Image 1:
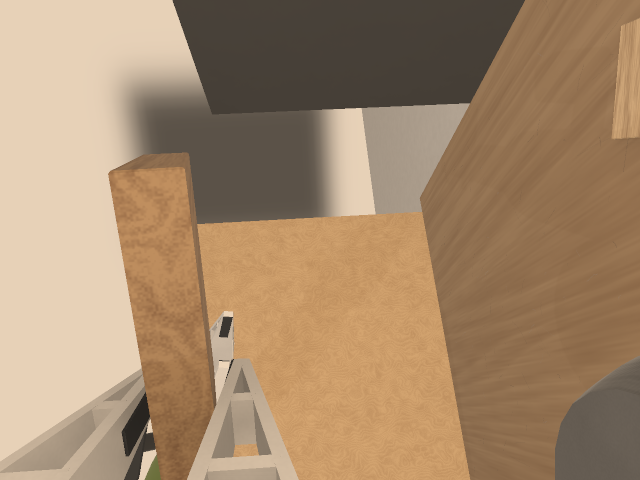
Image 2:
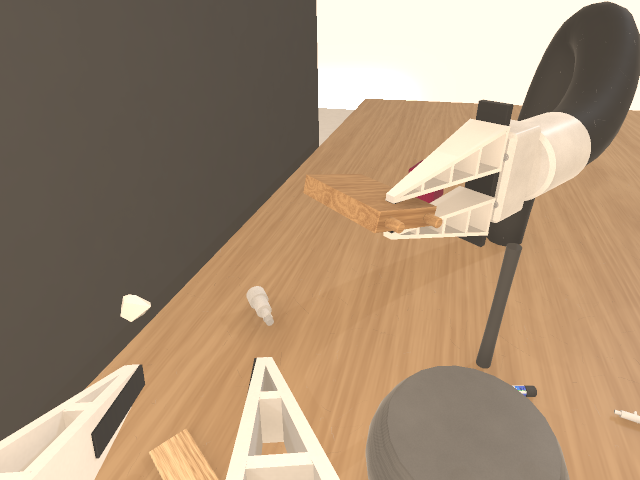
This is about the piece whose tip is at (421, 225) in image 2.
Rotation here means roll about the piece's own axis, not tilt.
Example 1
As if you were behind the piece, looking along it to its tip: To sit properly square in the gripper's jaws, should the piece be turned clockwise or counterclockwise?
Clockwise

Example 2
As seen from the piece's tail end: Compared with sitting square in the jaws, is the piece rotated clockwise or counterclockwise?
Counterclockwise
